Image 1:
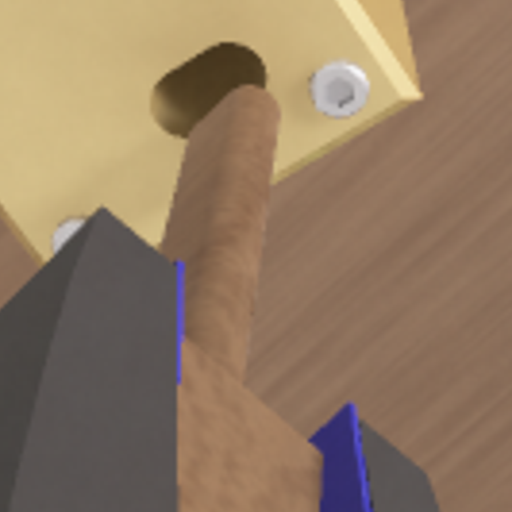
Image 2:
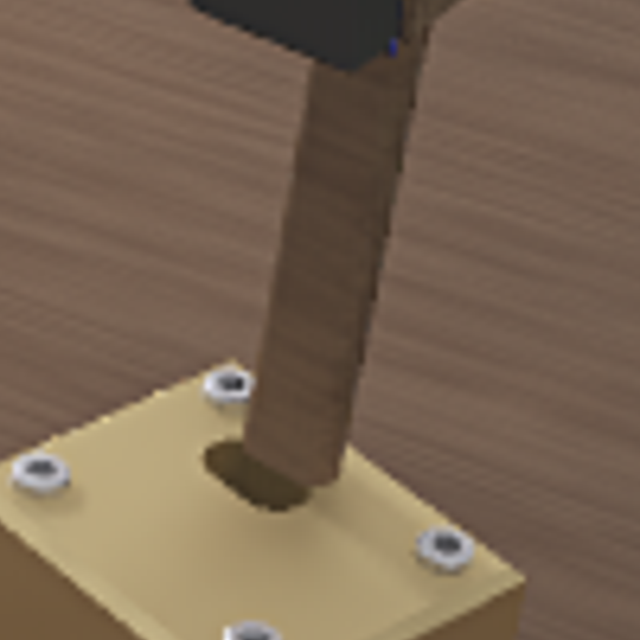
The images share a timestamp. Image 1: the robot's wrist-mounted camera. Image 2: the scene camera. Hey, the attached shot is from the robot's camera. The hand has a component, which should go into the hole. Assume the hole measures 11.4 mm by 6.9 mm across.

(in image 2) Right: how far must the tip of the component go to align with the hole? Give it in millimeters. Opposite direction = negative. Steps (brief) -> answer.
Tip at (291, 455), hole at (255, 474)
Gap along the axis ≈ 0.4 mm
Pushed straight in, it lands at (290, 459)
Its miss has a component of 32.0 px right
Scale that way ≈ 10.88 px/mm
Offset = 32.0 / 10.88 = 2.9 mm
=> -2.9
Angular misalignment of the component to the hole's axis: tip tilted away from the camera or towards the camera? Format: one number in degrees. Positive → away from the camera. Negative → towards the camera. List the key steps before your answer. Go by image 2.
If it were straight, the component would be seen about 53° from end-on
It's seen about 50° from end-on
Its rear end leans 53 - 50 = 3° towards the camera, so its tip points away from the camera
=> 3
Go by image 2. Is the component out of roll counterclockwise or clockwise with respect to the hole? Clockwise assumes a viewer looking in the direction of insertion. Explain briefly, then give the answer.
Across its tip, its midline runs from (247, 431) to (335, 480)
Matched to the hole, that would run from (255, 426) to (327, 485)
So it's rolled about 14° counterclockwise
=> Counterclockwise
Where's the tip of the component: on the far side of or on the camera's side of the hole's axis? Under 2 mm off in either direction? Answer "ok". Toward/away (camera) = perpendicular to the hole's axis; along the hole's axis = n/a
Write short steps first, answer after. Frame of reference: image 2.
Image 2: tip at (291, 455), hole at (255, 474)
Image 1: tip at (233, 129), hole at (208, 90)
Let g be the gap along the axis, d the offset away from image 2's camera, and s the offset to the right in image 2
s ≈ 2.9 mm
In image 2 it looks 2.2 mm out along the axis: 0.8 g + 0.6 d = 2.2
In image 1 it looks 2.6 mm across the axis (right is positive): 0.98 d - 0.17 s = 2.6
Solving: g = 0.4 mm, d = 3.2 mm
=> Far side
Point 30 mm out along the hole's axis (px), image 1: (196, 233)
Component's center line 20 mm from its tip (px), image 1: (214, 225)
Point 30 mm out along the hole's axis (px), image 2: (296, 203)
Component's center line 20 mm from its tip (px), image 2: (323, 286)
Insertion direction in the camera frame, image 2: [-0.08, 0.82, 0.57]
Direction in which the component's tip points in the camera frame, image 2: [-0.10, 0.78, 0.61]
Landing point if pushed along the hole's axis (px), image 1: (233, 128)
